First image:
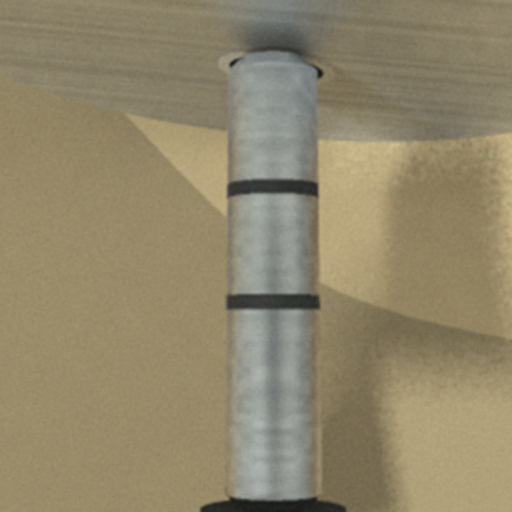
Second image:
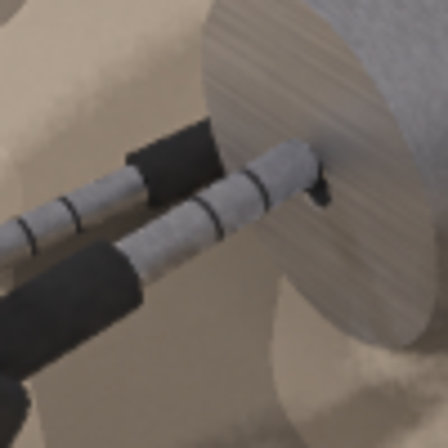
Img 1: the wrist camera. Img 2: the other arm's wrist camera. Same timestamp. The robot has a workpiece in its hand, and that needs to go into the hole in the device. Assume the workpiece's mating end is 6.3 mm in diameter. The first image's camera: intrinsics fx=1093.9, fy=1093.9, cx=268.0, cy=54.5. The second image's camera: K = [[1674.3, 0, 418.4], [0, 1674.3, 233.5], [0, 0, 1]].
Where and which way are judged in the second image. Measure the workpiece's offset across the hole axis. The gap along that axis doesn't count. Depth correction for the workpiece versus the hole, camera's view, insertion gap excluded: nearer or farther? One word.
farther
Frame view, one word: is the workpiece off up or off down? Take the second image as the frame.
up
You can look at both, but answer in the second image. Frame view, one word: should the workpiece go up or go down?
down
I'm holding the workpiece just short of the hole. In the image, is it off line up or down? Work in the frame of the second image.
up
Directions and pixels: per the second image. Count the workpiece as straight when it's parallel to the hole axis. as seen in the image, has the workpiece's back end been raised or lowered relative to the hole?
it's been lowered.
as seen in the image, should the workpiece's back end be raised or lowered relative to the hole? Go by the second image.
it should be raised.
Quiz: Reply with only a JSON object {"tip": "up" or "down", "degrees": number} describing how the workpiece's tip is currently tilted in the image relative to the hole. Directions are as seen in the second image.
{"tip": "up", "degrees": 5}
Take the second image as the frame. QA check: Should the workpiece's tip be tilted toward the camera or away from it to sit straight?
The tip should be tilted 3° toward the camera.
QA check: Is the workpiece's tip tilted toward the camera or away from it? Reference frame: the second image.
The tip is tilted 3° away from the camera.
